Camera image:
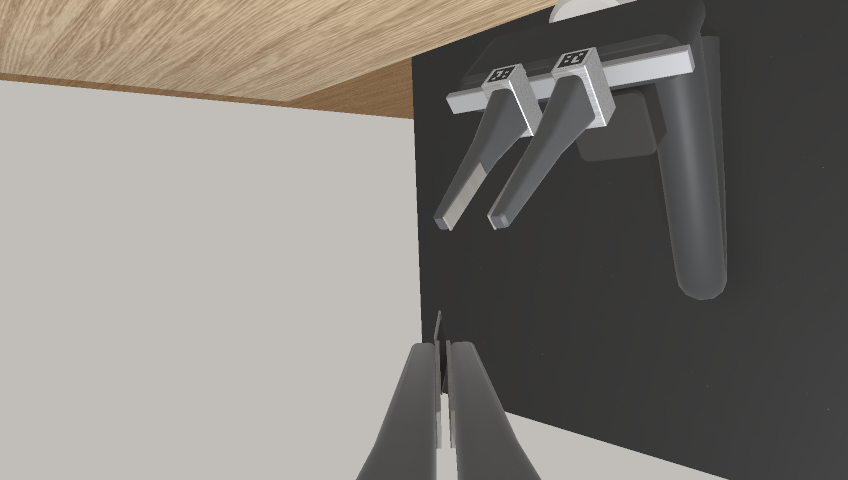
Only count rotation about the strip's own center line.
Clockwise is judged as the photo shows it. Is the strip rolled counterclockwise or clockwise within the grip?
Clockwise

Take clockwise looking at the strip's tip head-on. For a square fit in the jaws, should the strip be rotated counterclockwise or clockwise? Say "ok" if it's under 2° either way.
Clockwise
